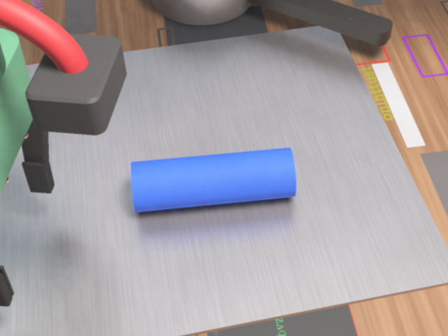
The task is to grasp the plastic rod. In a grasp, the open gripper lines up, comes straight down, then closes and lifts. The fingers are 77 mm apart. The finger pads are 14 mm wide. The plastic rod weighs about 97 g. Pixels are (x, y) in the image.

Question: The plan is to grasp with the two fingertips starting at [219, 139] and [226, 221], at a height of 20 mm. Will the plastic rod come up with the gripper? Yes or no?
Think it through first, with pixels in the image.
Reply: Way in: clear.
The fingers overlap it by 15 mm from their tips.
Width at the pads: 34 mm
Once gripped, the pads press on it about 10° from head-on.
Weight: about 97 g
Center of mass: [213, 179], 7 mm horizontally from the middle of where it's gripped
The pads can hold that.
Answer: Yes
